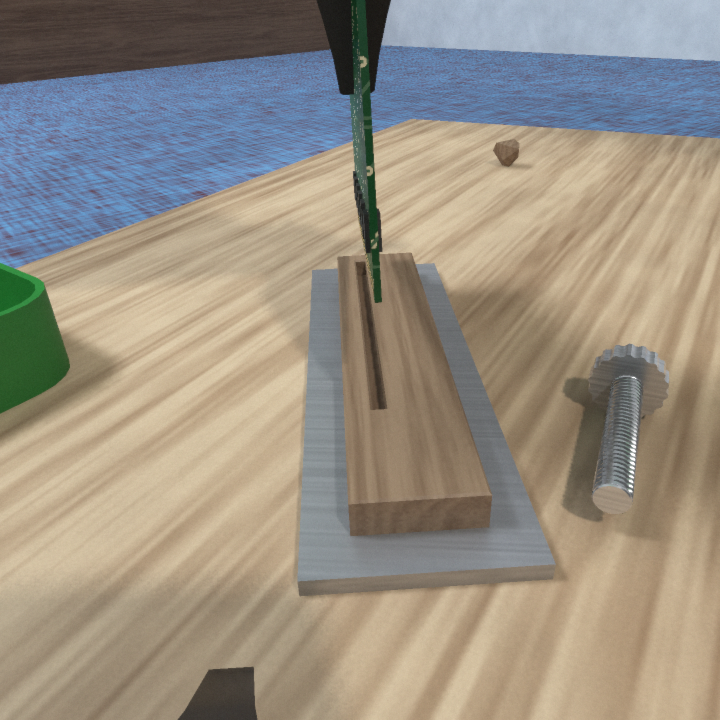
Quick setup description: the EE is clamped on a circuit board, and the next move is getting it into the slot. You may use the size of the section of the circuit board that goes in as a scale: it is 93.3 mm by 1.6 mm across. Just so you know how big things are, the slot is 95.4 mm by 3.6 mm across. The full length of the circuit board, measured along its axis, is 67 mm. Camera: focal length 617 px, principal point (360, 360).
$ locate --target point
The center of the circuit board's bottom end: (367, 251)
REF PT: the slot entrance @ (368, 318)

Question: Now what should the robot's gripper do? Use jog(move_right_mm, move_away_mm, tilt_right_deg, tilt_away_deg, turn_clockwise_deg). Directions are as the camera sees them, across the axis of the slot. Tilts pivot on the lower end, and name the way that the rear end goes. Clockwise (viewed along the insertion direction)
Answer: jog(-0.5, 0.1, 2, -7, 0)
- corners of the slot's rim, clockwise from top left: (355, 261), (365, 260), (387, 406), (372, 407)
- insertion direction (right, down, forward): [0.04, 0.86, 0.51]
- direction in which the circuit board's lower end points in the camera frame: [0.07, 0.91, 0.40]
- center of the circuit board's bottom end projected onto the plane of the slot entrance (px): (369, 318)
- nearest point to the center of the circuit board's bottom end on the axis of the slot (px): (365, 251)
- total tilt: 7°
